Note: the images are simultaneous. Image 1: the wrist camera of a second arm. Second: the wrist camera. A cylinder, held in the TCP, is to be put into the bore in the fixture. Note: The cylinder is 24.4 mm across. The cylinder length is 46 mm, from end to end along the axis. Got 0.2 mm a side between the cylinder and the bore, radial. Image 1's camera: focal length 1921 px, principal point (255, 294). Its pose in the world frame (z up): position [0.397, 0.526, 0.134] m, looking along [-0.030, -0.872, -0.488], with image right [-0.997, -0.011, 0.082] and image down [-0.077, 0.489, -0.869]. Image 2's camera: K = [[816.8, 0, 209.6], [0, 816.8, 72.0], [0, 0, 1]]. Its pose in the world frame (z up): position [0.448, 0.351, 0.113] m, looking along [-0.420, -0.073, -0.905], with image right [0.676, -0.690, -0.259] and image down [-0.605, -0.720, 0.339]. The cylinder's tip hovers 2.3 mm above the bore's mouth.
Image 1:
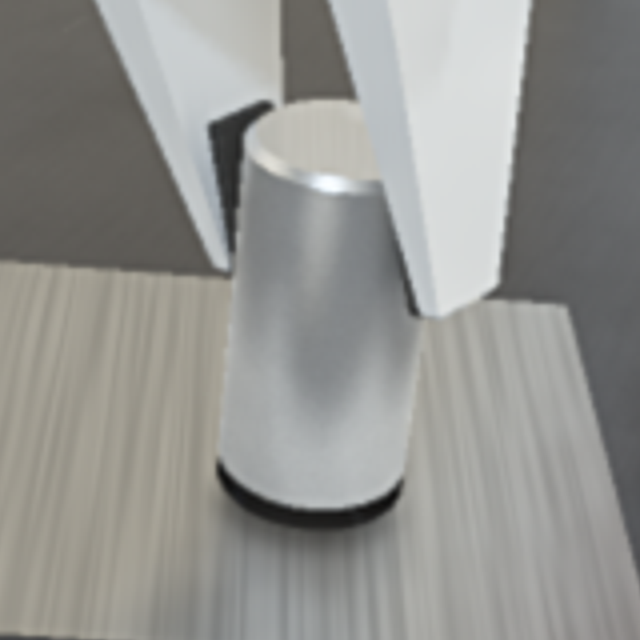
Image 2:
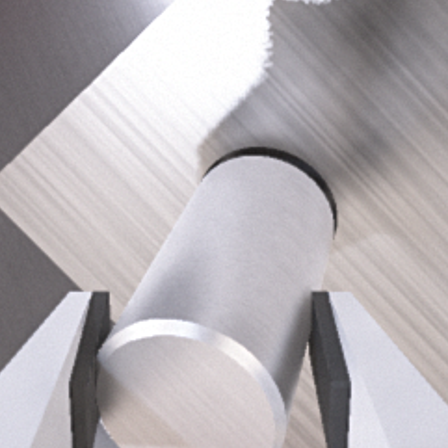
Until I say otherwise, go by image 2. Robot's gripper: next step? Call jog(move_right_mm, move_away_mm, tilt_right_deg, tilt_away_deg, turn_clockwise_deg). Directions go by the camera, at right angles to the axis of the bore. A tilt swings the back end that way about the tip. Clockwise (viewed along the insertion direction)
jog(0.0, 0.1, 0, 0, 0)
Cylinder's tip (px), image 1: (310, 459)
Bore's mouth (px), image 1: (309, 474)
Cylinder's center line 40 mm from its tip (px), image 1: (342, 187)
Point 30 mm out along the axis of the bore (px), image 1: (332, 274)
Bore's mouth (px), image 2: (265, 212)
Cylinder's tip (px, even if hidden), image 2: (262, 218)
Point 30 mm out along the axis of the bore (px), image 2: (222, 318)
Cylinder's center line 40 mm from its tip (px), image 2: (197, 376)
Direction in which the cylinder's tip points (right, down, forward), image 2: [0.26, -0.33, 0.91]
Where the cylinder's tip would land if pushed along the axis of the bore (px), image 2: (265, 211)
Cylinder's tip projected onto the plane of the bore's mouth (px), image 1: (309, 474)
